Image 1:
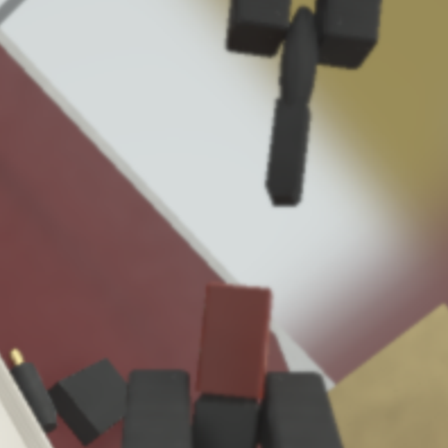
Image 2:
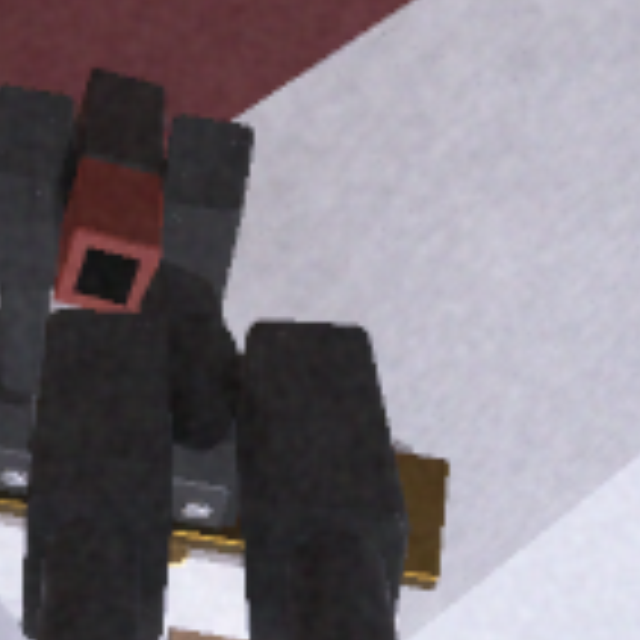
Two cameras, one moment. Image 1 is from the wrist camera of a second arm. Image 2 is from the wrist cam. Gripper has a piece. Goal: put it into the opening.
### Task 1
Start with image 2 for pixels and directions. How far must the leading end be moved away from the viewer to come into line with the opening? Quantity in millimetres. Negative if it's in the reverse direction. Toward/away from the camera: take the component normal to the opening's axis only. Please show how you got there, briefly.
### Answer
Image 2: leading end at (172,289), opening at (106,276)
Image 1: leading end at (282,201), opening at (240,288)
Let g be the gap along the axis, d the offset away from image 2's camera, and s the offset to the right in image 2
s ≈ 7.2 mm
In image 2 it looks 0.9 mm out along the axis: 0.51 g + 0.86 d - 0.03 s = 0.9
In image 1 it looks 15.9 mm out along the axis: 0.99 g + 0.12 d - 0.02 s = 15.9
Solving: g = 17.3 mm, d = -9.0 mm
So: 9.0
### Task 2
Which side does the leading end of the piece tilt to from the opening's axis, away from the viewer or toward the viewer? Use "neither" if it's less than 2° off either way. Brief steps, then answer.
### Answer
If it were straight, the piece would be seen about 31° from end-on
It's seen about 17° from end-on
Its back end leans 31 - 17 = 14° toward the viewer, so its leading end points away from the viewer
So: away
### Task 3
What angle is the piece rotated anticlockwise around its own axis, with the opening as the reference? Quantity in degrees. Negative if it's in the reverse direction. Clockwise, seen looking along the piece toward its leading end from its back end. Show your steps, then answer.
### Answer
Across its leading end, its midline runs from (155,281) to (190,297)
Matched to the opening, that would run from (154,284) to (191,294)
So it's rolled about 11° clockwise
So: -11
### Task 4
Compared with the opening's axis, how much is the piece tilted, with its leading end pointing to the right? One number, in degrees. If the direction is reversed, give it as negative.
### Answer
-4
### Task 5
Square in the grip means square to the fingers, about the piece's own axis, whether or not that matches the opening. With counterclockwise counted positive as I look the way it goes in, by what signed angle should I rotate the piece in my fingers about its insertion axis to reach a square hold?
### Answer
23°
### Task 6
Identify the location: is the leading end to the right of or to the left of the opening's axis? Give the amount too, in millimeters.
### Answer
right, 7.2 mm
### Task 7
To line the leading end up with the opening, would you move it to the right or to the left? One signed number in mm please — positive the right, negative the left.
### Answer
-7.2
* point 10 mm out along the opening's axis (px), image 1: (247,228)
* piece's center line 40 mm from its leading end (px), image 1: (304,14)
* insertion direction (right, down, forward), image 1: [-0.10, 0.99, -0.04]
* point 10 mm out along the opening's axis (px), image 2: (103,323)
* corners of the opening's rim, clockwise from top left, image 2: (87,246), (141,260), (125,305), (72,292)
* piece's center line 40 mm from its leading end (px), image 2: (209,426)
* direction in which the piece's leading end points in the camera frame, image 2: [-0.03, -0.30, 0.95]
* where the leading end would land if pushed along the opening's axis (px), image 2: (173,209)
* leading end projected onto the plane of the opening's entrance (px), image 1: (272,298)
